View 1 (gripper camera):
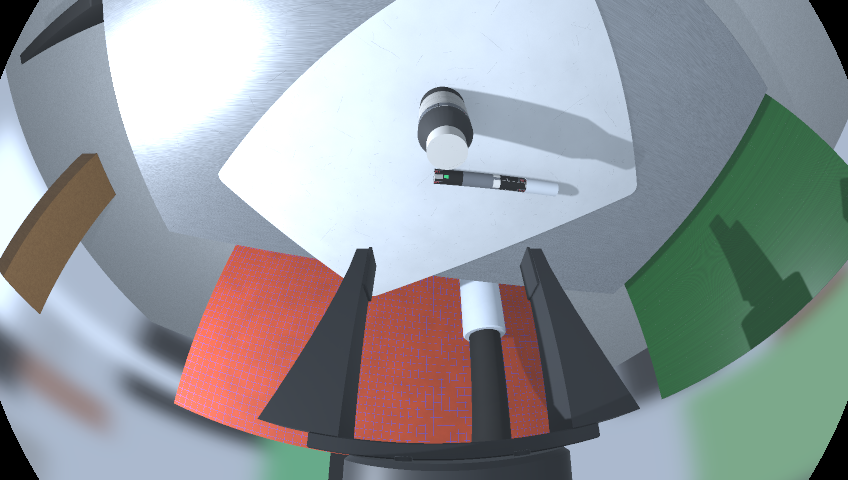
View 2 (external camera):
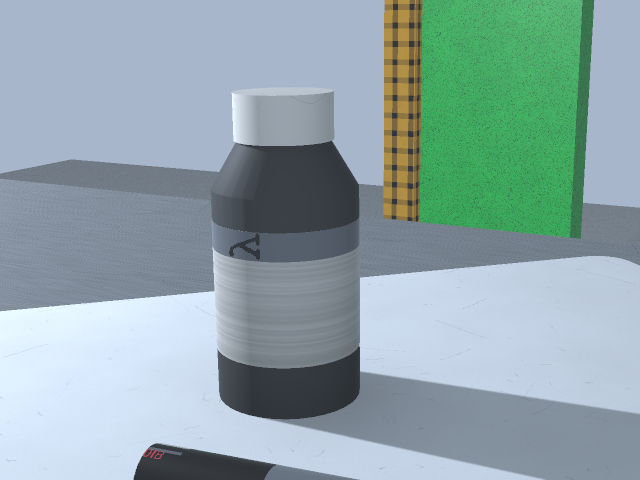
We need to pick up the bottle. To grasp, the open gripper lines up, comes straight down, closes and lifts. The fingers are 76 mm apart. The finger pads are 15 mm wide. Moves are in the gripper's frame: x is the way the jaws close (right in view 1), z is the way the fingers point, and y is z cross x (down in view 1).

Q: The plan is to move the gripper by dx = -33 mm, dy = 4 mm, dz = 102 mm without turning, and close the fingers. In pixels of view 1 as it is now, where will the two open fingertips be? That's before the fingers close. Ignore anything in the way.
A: (353, 160) and (449, 158)

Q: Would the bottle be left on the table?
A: Yes.

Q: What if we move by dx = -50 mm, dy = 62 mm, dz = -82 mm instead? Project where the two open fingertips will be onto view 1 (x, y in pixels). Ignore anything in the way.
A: (297, 424) and (425, 438)

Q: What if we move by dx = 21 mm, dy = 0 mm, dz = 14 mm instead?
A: (417, 236) and (552, 236)

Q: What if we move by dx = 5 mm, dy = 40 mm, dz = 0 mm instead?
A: (393, 298) and (514, 297)

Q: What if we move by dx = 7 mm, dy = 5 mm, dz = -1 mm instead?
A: (389, 264) and (533, 264)
